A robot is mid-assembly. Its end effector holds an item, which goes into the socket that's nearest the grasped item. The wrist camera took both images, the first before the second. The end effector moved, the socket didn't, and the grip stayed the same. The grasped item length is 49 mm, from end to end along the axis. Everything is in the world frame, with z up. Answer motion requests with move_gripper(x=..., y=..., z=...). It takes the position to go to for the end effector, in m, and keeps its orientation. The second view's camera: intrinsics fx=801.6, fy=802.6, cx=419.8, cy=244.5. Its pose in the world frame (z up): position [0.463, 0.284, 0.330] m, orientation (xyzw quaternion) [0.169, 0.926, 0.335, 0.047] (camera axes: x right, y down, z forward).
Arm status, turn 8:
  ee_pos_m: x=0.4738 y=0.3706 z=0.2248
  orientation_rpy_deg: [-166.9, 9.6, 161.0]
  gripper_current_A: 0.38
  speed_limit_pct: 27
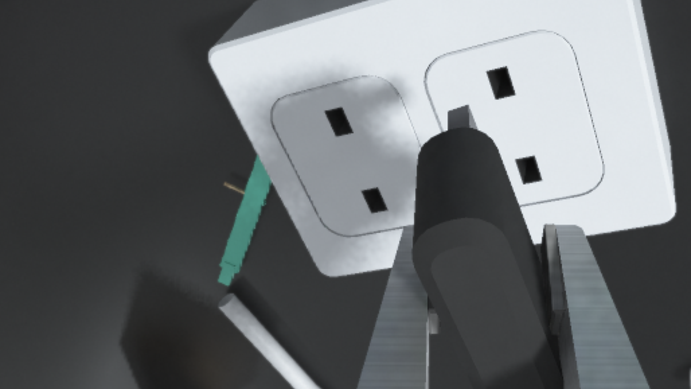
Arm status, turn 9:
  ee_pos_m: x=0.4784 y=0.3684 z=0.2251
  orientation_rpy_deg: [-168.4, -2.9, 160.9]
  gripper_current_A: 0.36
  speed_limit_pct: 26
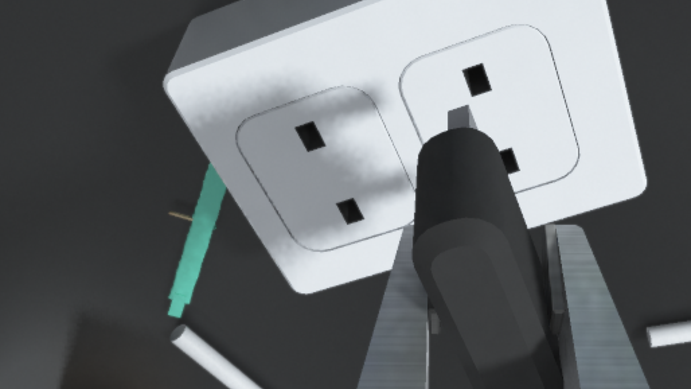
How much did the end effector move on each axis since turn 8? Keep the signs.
x=0.0046 y=-0.0022 z=0.0003
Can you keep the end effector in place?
move_gripper(x=0.4784, y=0.3684, z=0.2251)
